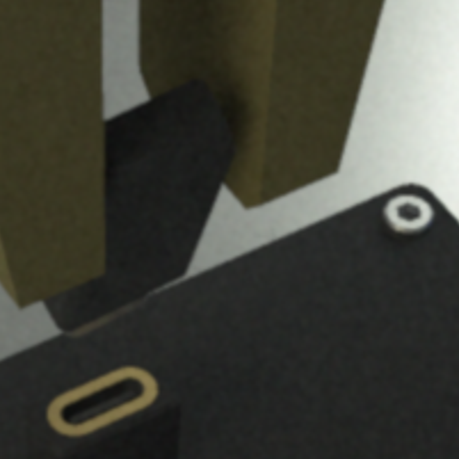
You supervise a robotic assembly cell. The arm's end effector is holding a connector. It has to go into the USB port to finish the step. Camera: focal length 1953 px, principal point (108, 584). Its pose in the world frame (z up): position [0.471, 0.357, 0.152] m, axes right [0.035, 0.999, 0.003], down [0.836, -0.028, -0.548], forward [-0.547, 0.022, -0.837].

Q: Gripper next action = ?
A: Swing the connector's upper end 6° left and 21° away from the camera, pivoting on its bottom. Then slide it straight in.

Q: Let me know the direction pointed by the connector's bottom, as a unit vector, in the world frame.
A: [-0.36, -0.09, -0.93]

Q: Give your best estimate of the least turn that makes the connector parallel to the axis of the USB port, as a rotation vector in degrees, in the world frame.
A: [5, -21, 0]

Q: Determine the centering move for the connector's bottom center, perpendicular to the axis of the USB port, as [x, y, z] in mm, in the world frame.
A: [0.0, 0.0, 0.0]
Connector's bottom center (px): (102, 309)
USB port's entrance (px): (102, 401)
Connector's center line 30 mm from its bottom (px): (147, 163)
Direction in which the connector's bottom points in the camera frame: [-0.11, 0.21, 0.97]
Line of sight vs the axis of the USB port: 39°
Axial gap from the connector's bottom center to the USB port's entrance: 12.5 mm
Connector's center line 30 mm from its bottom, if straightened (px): (103, 34)
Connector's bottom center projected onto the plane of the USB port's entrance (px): (102, 401)
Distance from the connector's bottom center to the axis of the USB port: 0.0 mm
